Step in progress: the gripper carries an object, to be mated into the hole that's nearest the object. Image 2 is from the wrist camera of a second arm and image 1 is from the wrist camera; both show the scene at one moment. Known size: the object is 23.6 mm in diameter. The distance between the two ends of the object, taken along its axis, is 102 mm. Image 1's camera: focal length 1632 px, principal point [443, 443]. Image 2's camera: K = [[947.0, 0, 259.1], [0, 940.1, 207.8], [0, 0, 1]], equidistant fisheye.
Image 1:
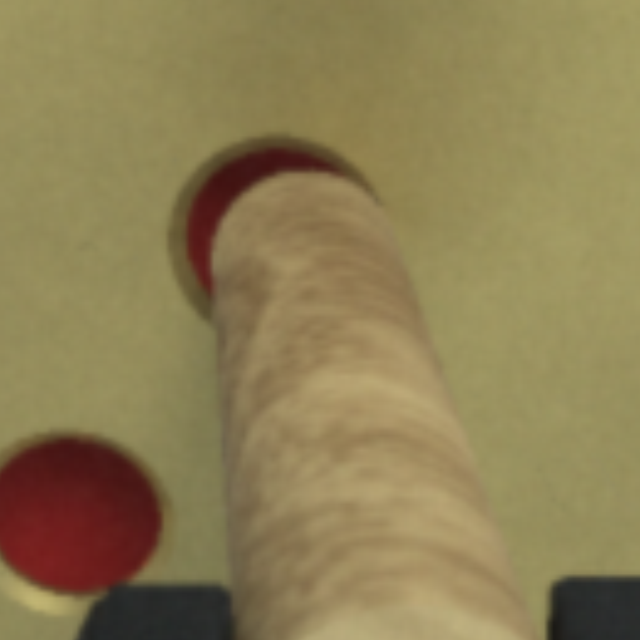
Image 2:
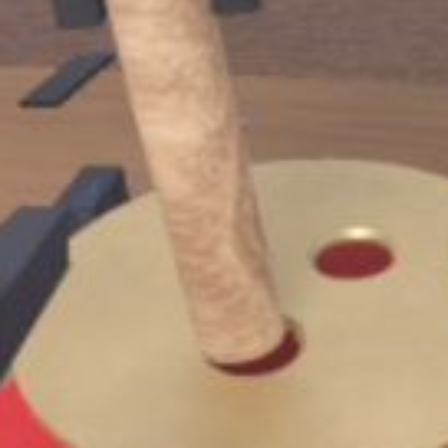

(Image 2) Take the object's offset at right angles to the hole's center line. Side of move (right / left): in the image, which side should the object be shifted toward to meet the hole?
Right
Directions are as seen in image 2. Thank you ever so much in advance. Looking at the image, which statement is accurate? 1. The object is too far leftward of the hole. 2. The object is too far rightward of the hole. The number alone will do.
1
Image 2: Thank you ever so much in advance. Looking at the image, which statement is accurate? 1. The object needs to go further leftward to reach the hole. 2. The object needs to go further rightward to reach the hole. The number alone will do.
2
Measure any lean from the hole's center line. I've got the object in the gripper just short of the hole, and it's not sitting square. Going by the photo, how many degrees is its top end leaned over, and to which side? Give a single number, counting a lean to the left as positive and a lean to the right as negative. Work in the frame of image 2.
3.9°
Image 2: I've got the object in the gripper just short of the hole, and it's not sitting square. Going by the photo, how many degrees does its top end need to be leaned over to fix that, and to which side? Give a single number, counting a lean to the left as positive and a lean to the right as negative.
-3.9°
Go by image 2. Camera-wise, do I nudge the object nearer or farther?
nearer
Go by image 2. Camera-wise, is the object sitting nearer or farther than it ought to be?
farther
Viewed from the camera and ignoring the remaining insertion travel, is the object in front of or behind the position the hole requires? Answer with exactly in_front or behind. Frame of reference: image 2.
behind
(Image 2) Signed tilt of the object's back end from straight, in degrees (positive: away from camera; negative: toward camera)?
+3.5°
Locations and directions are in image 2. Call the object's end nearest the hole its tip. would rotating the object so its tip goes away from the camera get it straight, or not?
yes
